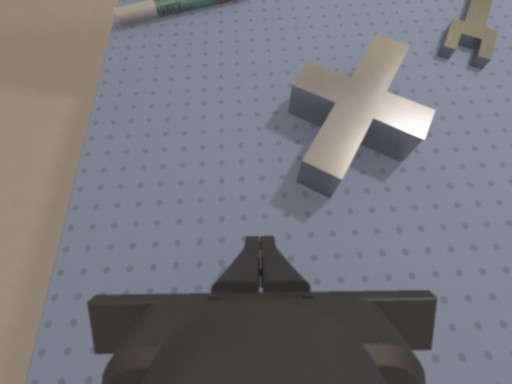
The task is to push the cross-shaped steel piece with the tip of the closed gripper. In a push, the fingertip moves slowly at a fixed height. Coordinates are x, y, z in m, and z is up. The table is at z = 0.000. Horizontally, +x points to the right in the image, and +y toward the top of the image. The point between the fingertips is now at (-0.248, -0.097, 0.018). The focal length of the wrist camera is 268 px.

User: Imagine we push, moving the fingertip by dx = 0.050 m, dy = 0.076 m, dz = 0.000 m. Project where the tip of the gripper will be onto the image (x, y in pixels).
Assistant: (327, 146)

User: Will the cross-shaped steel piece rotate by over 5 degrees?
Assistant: No
